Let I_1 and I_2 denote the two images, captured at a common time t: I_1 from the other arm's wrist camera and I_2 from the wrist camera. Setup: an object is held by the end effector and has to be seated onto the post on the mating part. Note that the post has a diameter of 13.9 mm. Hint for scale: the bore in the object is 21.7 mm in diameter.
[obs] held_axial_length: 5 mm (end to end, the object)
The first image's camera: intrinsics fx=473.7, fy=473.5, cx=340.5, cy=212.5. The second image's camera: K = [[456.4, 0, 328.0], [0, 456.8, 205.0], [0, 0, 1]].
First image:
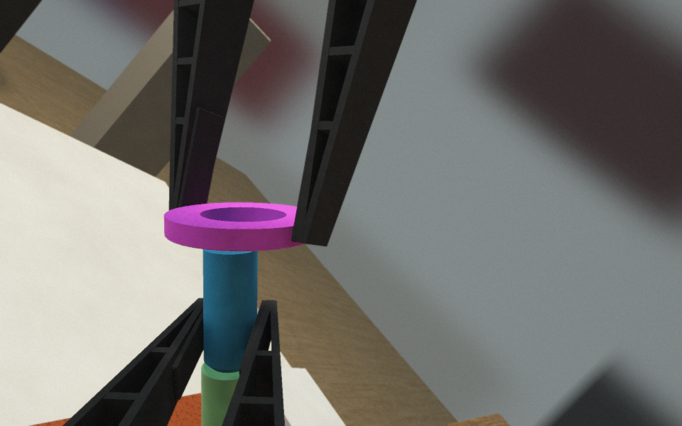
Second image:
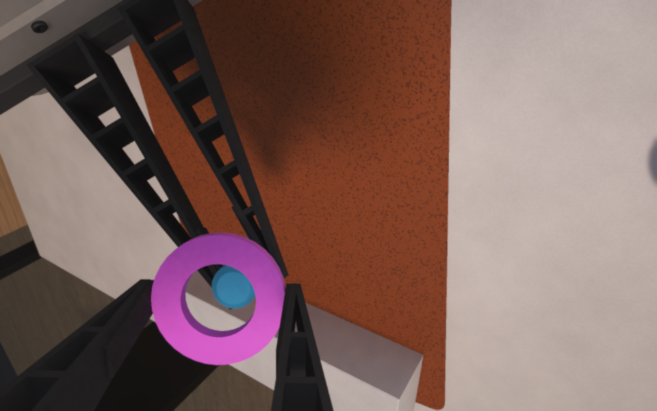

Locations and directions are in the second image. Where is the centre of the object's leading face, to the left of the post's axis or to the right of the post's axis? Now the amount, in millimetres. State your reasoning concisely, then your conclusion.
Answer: Leading end at [222, 295], post at [233, 288]
Gap along the axis ≈ 2.1 mm
Pushed straight on, it lands at [223, 293]
Its miss has a component of 9.8 px to the left
Scale that way ≈ 3.31 px/mm
Offset = 9.8 / 3.31 = 3.0 mm
Final answer: Left, 3.0 mm
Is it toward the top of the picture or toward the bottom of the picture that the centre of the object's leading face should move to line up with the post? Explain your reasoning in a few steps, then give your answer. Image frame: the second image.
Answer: Leading end at [222, 295], post at [233, 288]
Gap along the axis ≈ 2.1 mm
Pushed straight on, it lands at [223, 293]
Its miss has a component of 5.2 px toward the bottom of the picture
Scale that way ≈ 3.22 px/mm
Offset = 5.2 / 3.22 = 1.6 mm
Final answer: Up
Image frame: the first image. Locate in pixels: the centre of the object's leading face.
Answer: [243, 233]
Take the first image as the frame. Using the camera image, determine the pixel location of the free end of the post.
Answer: [230, 240]
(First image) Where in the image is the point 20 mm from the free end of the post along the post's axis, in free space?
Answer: [231, 162]
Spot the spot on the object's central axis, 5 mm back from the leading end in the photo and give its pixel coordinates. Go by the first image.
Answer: [243, 213]
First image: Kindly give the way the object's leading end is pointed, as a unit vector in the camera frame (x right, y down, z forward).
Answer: [-0.04, 0.99, 0.17]
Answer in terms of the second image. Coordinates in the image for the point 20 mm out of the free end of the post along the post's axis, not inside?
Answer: [218, 310]
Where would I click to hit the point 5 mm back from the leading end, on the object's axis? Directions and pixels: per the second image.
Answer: [218, 301]
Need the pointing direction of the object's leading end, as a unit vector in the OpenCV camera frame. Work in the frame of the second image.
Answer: [-0.01, -0.11, 0.99]
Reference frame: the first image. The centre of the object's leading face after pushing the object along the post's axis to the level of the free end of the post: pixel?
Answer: [243, 241]
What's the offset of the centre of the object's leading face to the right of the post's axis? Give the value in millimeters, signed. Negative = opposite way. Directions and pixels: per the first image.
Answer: 3.3
